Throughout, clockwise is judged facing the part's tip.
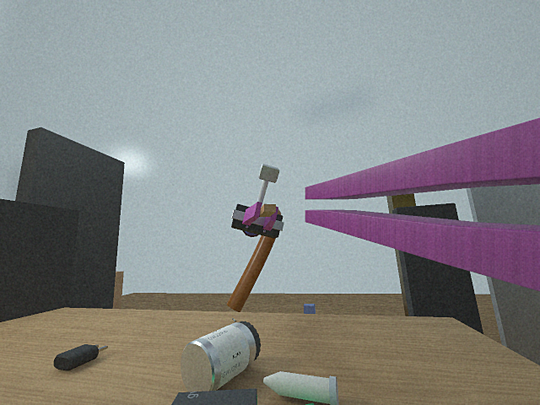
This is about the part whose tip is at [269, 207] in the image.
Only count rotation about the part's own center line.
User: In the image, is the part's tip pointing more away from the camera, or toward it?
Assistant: Toward

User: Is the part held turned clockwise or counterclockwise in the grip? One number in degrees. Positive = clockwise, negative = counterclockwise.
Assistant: -13

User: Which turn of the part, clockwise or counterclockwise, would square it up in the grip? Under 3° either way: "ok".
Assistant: Clockwise
